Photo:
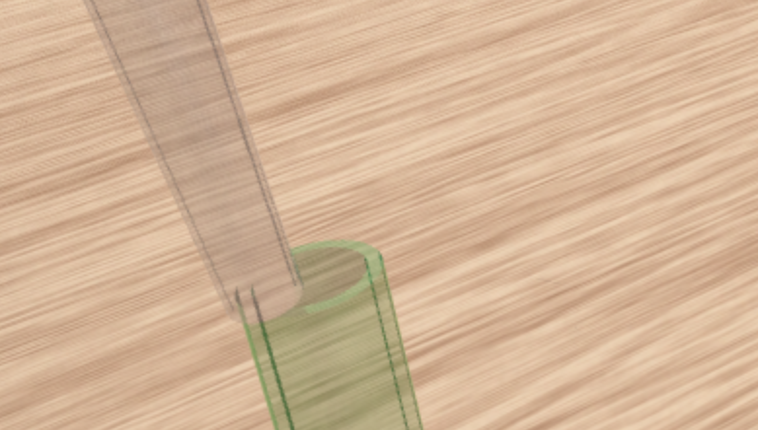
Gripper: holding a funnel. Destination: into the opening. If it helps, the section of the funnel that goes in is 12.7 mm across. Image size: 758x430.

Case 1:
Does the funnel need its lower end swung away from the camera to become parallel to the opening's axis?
no

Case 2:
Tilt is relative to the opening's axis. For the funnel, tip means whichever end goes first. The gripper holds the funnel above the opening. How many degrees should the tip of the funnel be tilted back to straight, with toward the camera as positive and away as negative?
+6°

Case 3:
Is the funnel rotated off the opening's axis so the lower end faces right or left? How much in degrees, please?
right, 4 degrees

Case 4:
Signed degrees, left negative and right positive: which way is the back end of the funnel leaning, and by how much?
-4°

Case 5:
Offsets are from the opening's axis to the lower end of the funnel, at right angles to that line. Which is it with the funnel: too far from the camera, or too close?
Too close to the camera, 7.7 mm.

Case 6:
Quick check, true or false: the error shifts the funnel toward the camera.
True

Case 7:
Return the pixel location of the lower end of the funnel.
(264, 298)

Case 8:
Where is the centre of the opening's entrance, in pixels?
(309, 276)

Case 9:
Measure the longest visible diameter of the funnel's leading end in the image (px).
82 px

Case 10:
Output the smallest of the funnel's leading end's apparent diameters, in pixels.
43 px

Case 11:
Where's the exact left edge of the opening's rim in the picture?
(251, 293)

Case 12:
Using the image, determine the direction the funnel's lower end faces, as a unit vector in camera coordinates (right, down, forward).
[0.18, 0.84, 0.52]

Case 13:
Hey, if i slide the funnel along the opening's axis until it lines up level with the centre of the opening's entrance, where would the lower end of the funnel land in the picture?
(270, 315)

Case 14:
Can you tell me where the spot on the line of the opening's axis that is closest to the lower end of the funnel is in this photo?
(304, 259)
